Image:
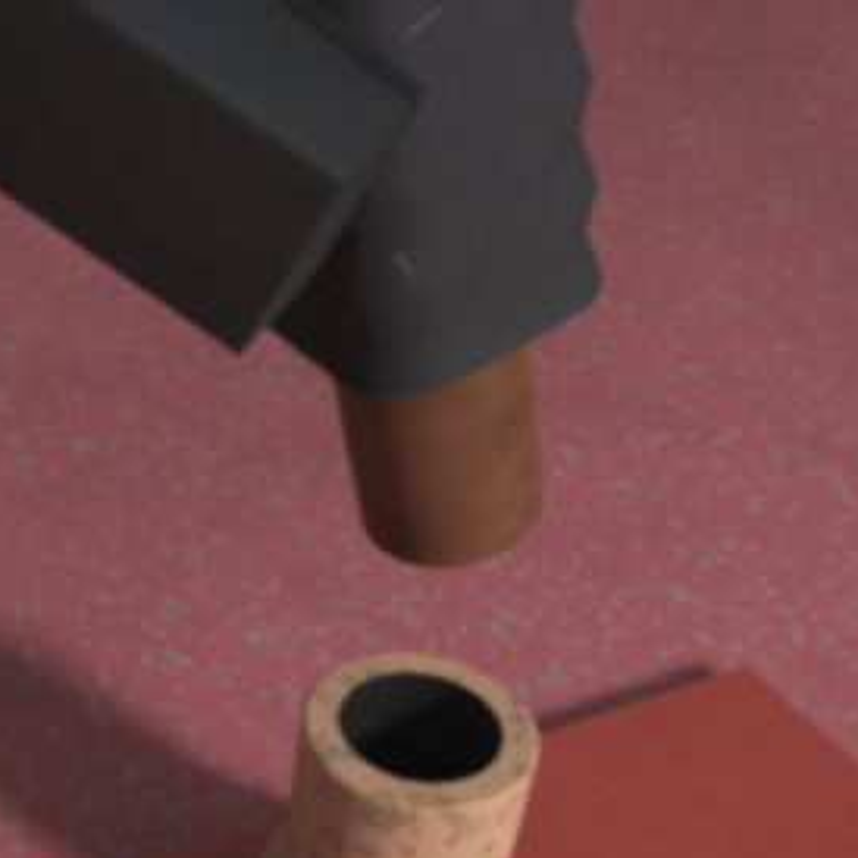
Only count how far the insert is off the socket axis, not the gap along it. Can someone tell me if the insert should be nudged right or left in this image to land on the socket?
It should be nudged right.
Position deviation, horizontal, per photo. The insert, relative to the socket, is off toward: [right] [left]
Left
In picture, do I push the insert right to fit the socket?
Yes
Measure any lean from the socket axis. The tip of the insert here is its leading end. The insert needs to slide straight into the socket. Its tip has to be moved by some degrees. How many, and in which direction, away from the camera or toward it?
9 degrees, toward the camera.
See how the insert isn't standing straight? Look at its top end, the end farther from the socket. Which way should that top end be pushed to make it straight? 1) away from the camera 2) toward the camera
1
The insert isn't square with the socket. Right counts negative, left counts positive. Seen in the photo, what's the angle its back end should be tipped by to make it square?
-15°
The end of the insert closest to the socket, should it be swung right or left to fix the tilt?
It should be swung left.
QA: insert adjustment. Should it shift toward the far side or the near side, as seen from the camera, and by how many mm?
Far side, 1.9 mm
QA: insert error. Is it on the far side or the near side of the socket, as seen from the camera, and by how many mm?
Near side, 1.9 mm
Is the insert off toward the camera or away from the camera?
toward the camera
